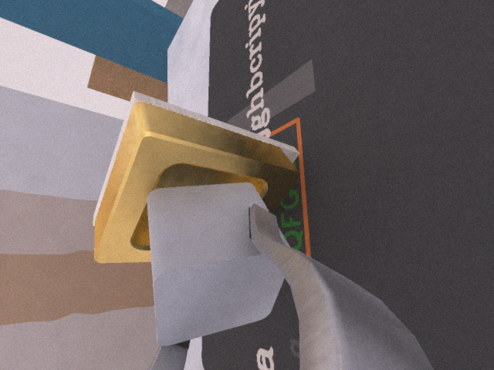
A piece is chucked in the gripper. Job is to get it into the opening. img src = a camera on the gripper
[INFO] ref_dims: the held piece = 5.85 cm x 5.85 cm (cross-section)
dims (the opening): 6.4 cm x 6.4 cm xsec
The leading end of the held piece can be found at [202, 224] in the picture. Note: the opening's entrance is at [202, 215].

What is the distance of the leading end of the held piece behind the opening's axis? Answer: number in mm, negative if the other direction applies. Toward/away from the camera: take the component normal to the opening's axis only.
2.9

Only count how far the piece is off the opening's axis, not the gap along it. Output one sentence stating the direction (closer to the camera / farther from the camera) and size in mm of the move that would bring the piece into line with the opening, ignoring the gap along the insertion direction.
Move it 2.9 mm closer to the camera.

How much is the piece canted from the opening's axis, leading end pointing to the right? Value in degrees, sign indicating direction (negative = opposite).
2

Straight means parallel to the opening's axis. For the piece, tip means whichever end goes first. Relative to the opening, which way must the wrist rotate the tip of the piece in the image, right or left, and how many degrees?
Left, 2 degrees

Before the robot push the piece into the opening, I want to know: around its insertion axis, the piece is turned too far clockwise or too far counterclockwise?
Too far counterclockwise

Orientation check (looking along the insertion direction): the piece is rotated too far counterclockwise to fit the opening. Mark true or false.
True

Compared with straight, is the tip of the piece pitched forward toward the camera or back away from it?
The tip is pitched back away from the camera.

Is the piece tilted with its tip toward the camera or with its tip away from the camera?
It's tilted 6° with its tip away from the camera.

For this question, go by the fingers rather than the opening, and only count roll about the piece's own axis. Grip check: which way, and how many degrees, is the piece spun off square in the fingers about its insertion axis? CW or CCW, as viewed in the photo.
CCW 26°

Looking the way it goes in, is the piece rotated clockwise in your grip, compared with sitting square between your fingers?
No

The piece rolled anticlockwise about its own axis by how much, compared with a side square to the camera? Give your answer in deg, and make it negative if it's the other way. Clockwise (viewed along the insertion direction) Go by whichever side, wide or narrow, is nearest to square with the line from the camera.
-15

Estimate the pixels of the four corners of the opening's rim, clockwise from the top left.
[169, 162], [270, 183], [223, 248], [129, 248]

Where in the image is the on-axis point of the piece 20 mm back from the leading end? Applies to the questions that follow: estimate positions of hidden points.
[209, 251]

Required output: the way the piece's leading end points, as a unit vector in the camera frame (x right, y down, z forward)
[-0.33, -0.59, 0.74]

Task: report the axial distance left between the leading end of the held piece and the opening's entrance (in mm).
4.5

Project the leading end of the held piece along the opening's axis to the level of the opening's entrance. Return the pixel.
[200, 219]
